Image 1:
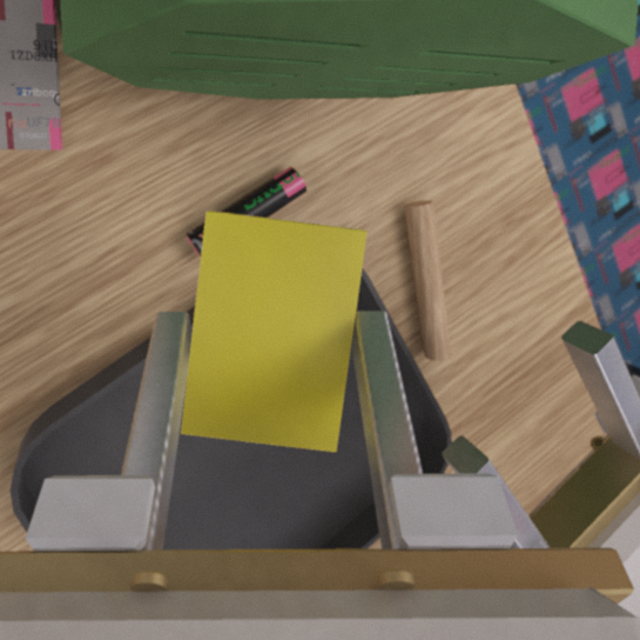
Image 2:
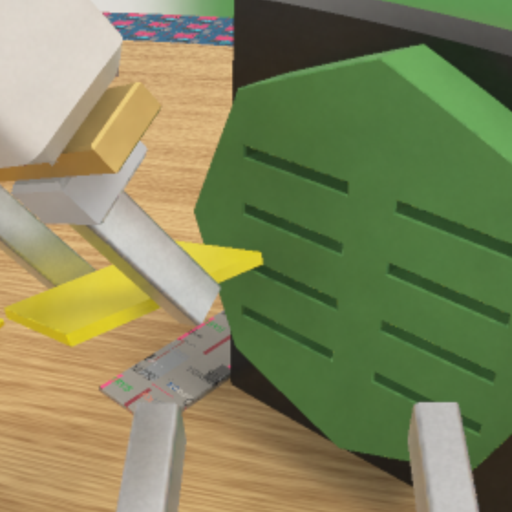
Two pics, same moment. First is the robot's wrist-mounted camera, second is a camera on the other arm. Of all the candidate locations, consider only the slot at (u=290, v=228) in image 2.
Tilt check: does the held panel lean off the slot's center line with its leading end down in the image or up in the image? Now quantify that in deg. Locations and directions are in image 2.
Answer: 6 deg down

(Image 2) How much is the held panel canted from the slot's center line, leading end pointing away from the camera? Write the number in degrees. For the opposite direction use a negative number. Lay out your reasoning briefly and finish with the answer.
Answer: Leading end at [216, 251]
50 mm back along its center line: [34, 325]
If it were straight, that would be at [51, 341]
The difference has a component of 9.5 px away from the camera
At about 1.95 px/mm, that's 9.5 / 1.95 = 4.9 mm
Its tail end leans asin(4.9 / 50) = 6° that way, so its leading end points toward the camera
So: -6

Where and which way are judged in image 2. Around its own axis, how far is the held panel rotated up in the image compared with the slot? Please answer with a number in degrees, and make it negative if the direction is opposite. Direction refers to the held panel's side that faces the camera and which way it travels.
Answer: 19

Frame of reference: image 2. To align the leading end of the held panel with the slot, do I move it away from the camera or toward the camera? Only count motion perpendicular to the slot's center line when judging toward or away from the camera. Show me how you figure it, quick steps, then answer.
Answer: Image 2: leading end at [216, 251], slot at [290, 228]
Image 1: leading end at [286, 220], slot at [251, 58]
Let g be the gap along the axis, d the offset away from image 2's camera, and s the offset downward in image 2
s ≈ -4.1 mm
In image 2 it looks 18.4 mm out along the axis: 0.71 g + 0.7 d + 0.01 s = 18.4
In image 1 it looks 7.4 mm across the axis (right is positive): -0.91 d + 0.41 s = 7.4
Solving: g = 35.8 mm, d = -10.0 mm
So: away
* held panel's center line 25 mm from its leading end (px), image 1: [272, 332]
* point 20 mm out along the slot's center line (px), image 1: [252, 149]
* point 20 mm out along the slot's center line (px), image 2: [243, 254]
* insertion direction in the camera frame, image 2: [0.62, -0.41, 0.68]
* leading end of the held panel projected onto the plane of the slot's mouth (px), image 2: [305, 203]
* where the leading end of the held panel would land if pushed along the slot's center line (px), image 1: [286, 51]
